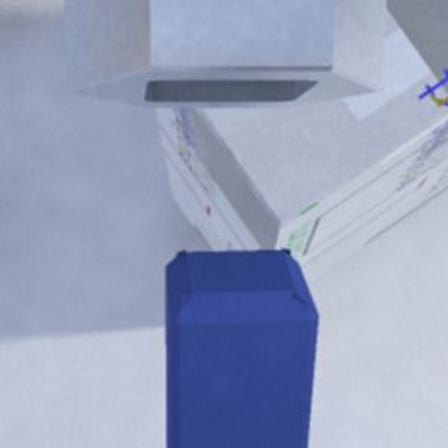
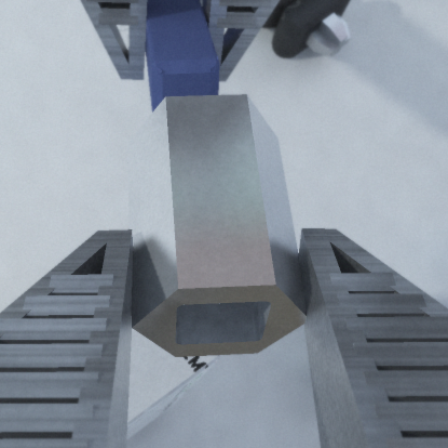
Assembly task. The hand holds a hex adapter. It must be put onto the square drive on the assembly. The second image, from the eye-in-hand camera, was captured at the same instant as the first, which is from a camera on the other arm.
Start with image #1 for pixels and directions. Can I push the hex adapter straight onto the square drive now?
No. Swing the hex adapter's tail end 22 deg toward the camera, pivoting on its leading end. Move the hex adapter 2 mm right and 1 mm toward the camera. Then push it straight on.

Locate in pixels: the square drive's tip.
[239, 270]

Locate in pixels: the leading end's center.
[226, 91]

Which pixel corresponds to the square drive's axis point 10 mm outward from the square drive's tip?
[243, 159]

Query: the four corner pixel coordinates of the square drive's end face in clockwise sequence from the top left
[176, 248], [289, 245], [307, 294], [183, 297]

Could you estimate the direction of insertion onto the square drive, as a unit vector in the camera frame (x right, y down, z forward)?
[0.00, 0.84, 0.54]

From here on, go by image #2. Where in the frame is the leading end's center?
[202, 139]

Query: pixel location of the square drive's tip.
[186, 95]

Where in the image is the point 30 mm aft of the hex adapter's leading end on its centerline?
[218, 296]

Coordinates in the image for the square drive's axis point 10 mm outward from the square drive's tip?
[191, 120]

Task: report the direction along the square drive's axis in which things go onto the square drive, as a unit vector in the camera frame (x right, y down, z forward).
[-0.07, -0.55, 0.83]

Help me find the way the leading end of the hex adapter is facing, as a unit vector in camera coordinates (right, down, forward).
[-0.05, -0.82, 0.57]

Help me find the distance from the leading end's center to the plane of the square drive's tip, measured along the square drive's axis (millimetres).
15 mm

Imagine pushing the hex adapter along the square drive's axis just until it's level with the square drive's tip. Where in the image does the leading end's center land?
[194, 100]

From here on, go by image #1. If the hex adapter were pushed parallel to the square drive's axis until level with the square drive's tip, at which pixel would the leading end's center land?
[221, 266]
